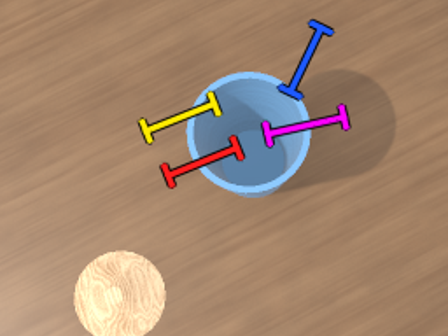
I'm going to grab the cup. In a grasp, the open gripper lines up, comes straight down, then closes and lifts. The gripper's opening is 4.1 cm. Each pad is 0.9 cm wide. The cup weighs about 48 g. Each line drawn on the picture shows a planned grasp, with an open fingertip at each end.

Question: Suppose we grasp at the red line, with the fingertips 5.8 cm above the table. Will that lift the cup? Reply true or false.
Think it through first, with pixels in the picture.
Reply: Open fingertips: (168, 175) and (236, 147)
Way in: clear.
The fingers overlap it by 2.5 cm from their tips.
Width at the pads: 0.6 cm
Once gripped, the pads press on it about 5° from head-on.
Weight: about 48 g
Center of mass: (251, 148), 2.9 cm horizontally from the middle of where it's gripped
The pads can hold that.
Answer: true
